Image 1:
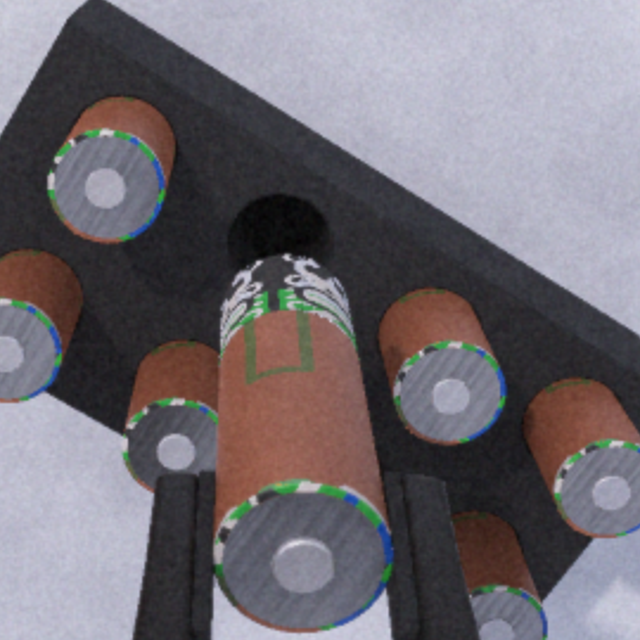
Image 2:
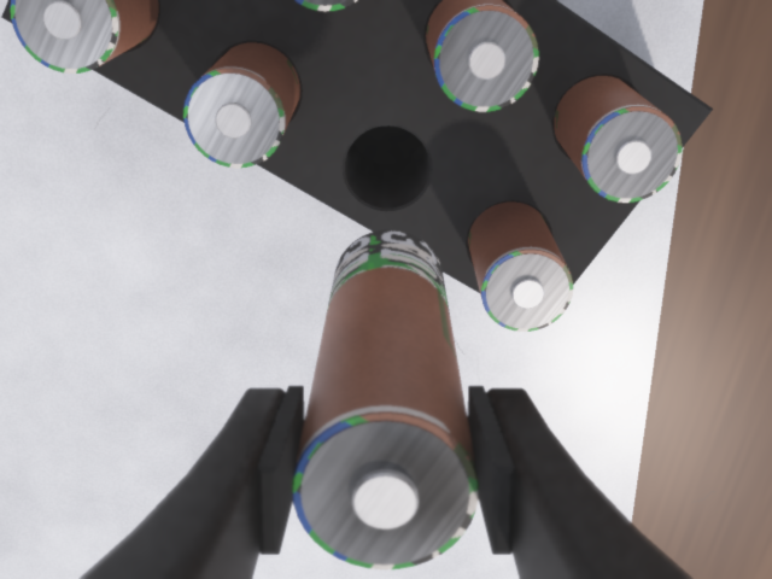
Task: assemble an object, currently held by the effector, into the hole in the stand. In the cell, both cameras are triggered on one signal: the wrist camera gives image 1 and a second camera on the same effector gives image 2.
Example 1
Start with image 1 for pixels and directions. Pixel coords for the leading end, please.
[285, 313]

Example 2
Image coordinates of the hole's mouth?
[279, 246]

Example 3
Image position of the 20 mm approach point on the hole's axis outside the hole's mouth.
[281, 276]

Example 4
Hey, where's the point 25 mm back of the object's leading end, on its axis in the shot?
[290, 383]

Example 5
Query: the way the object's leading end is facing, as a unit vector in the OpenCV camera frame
[0.01, -0.40, 0.92]

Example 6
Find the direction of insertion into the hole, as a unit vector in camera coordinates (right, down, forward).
[0.02, -0.32, 0.95]

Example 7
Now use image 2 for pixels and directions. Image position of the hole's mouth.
[387, 168]

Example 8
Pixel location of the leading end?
[388, 281]

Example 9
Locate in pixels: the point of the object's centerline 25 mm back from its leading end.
[387, 334]

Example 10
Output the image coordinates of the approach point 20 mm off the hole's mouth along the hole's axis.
[387, 194]

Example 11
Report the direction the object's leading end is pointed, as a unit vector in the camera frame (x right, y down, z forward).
[0.01, -0.35, 0.94]

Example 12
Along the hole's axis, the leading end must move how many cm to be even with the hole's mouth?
5.6 cm

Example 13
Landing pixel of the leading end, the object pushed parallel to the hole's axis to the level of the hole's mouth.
[388, 188]

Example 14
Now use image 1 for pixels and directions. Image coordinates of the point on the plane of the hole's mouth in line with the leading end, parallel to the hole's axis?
[278, 221]

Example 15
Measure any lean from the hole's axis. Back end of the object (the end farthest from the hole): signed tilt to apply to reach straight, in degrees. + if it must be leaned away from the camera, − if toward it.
-5°

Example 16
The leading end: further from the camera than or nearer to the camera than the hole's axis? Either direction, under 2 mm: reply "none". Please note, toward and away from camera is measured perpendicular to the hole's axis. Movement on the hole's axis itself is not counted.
nearer

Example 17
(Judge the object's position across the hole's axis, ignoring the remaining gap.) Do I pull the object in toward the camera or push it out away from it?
Push it out away from the camera, 5 mm.

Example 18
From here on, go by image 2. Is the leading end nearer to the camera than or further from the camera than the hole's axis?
further

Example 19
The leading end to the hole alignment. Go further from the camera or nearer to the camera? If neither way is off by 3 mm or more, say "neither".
nearer
